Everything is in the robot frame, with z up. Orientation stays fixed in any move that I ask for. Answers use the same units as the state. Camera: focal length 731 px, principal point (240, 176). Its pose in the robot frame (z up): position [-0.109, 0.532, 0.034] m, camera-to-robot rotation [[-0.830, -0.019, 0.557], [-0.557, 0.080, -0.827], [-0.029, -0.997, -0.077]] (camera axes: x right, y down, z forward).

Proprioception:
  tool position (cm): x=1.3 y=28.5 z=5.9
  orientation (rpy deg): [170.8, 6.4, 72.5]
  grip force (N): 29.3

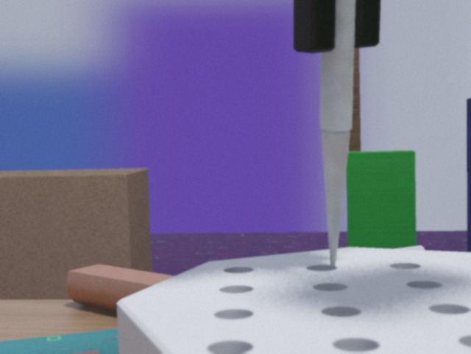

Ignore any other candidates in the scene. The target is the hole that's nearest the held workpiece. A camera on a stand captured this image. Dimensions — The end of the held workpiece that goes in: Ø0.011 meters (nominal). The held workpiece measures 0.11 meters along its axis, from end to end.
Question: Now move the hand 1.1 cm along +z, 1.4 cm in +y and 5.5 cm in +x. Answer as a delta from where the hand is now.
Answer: x=5.5 y=1.4 z=1.1
